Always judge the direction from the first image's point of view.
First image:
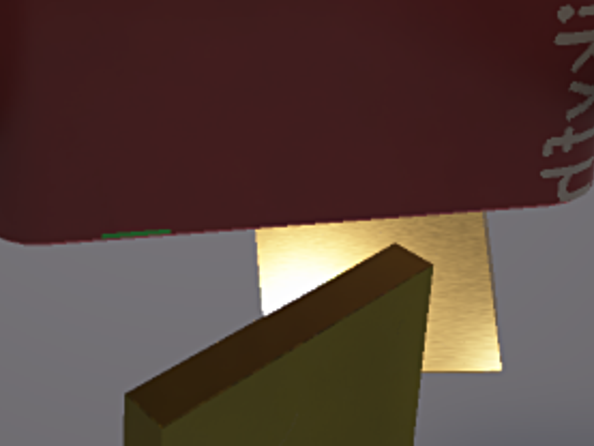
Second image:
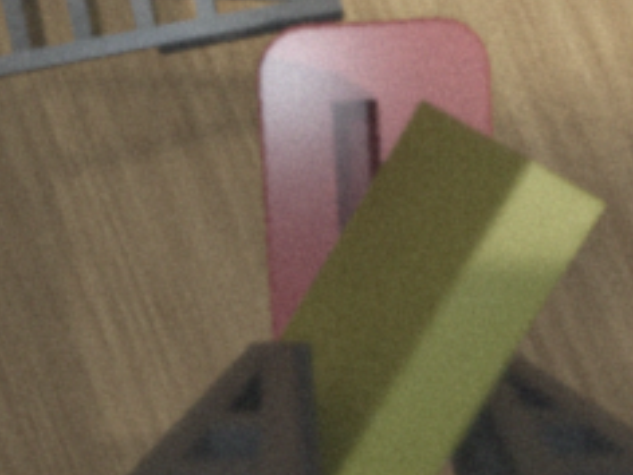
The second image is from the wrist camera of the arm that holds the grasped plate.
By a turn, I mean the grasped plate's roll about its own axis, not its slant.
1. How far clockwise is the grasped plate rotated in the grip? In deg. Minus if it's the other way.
-31

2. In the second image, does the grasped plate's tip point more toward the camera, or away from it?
Away
